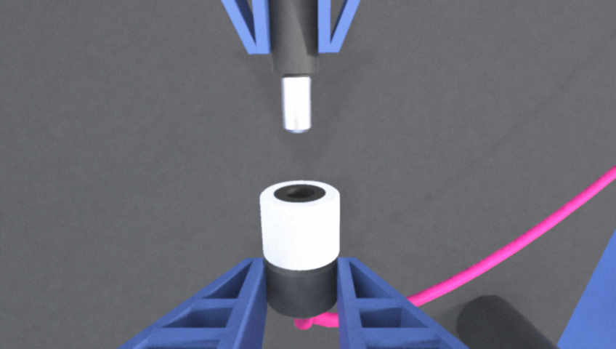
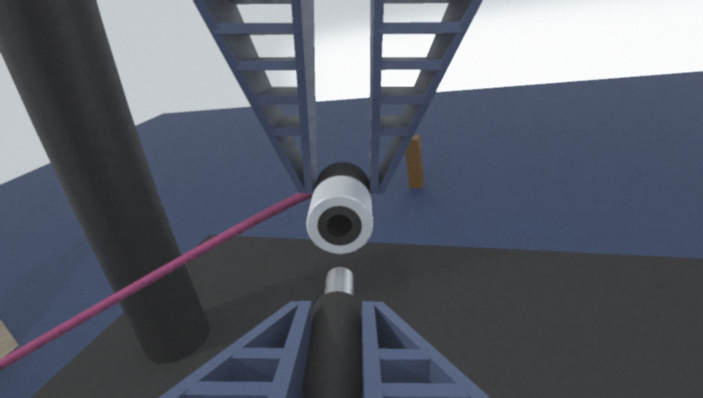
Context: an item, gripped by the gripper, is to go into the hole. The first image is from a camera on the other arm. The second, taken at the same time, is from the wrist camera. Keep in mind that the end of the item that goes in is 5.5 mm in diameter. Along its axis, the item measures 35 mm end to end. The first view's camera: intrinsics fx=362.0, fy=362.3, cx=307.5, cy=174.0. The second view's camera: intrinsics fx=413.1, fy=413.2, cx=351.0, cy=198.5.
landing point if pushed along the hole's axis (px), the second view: [342, 249]
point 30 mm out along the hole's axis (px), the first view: [295, 22]
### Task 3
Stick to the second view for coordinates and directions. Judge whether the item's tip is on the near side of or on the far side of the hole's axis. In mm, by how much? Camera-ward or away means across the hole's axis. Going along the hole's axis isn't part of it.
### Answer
far side, 6 mm
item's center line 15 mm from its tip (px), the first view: [294, 50]
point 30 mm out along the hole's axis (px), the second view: [332, 314]
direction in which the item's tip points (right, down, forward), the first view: [0.02, 0.95, 0.31]
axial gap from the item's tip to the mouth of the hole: 11 mm
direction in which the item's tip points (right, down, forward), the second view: [0.01, -0.40, 0.92]
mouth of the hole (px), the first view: [299, 192]
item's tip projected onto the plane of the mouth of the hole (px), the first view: [298, 182]
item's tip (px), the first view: [297, 130]
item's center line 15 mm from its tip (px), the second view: [337, 326]
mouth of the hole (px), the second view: [339, 226]
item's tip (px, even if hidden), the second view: [340, 276]
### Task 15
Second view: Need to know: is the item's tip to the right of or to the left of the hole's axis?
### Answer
right
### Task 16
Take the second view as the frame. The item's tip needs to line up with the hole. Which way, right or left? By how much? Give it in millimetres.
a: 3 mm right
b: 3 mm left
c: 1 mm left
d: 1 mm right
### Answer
c
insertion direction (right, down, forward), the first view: [0.02, 0.95, 0.31]
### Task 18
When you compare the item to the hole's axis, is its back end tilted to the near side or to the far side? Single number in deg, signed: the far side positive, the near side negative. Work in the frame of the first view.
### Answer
0
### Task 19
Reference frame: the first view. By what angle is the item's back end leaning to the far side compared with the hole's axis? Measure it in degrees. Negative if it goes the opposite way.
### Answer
0
